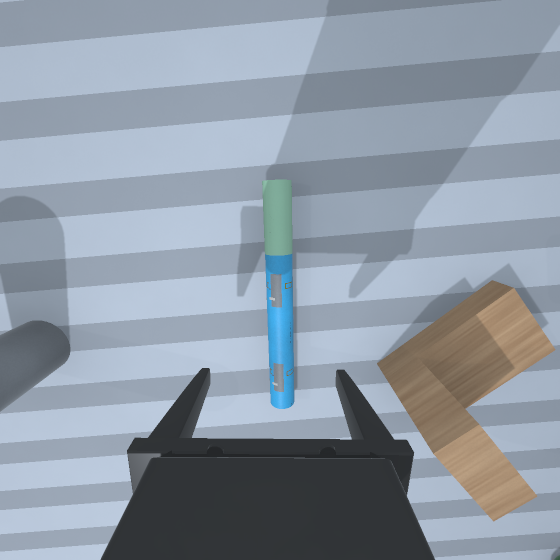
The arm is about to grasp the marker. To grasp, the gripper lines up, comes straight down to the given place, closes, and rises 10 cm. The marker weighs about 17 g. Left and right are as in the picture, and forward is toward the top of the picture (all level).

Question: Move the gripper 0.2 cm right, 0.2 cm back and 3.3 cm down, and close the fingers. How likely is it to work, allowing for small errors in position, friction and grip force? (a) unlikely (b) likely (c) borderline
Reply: a

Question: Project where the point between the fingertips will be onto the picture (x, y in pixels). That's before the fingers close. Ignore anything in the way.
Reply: [276, 347]

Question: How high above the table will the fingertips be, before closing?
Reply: 1.6 cm
